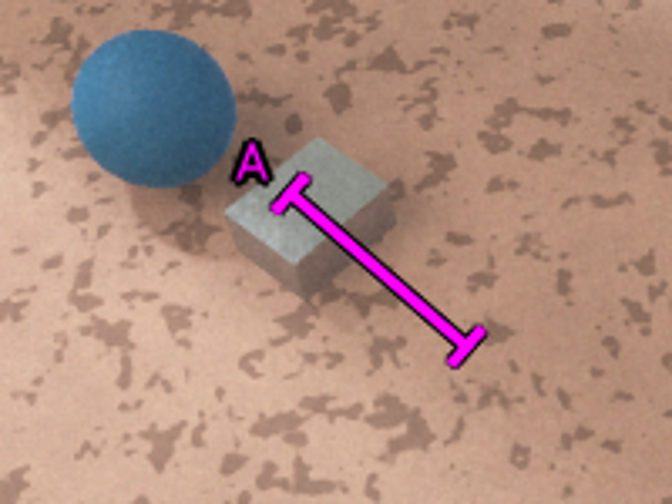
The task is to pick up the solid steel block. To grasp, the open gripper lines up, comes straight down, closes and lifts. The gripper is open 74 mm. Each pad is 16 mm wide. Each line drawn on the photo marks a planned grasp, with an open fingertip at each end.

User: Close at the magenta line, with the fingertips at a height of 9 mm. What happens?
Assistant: A finger hits the solid steel block on the way in.
